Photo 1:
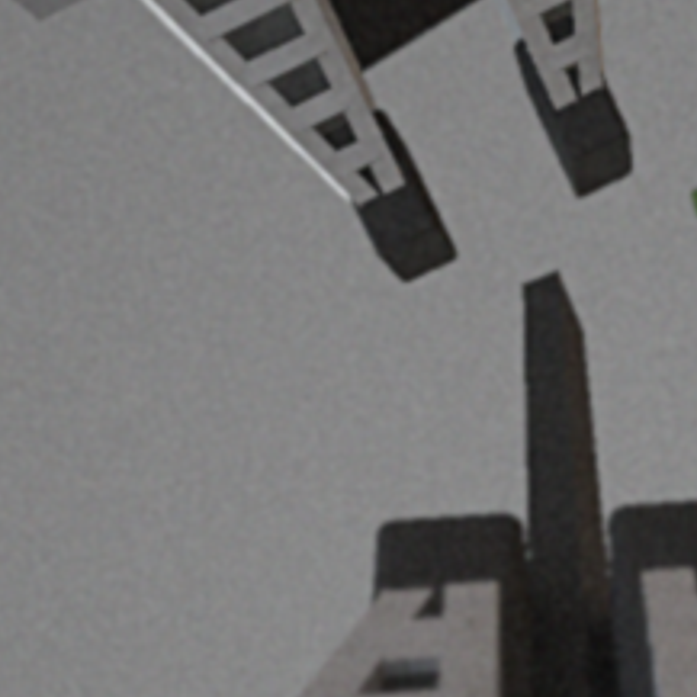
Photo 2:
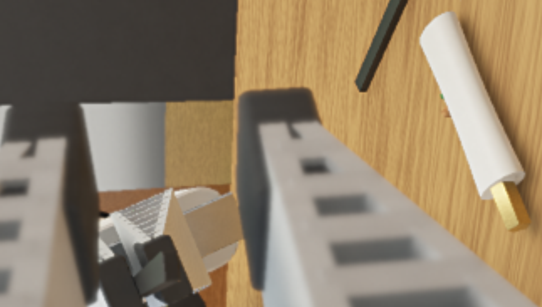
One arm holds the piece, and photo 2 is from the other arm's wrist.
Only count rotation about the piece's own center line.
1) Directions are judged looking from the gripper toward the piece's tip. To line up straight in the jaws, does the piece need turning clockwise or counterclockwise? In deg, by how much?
19 degrees clockwise
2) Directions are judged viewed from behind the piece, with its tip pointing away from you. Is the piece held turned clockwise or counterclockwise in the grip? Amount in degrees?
19 degrees counterclockwise
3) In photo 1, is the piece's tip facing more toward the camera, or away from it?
Away
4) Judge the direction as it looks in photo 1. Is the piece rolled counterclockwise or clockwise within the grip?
Counterclockwise
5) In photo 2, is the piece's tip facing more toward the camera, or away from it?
Toward
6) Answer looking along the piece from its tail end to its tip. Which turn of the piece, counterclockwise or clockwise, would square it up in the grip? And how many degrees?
19 degrees clockwise
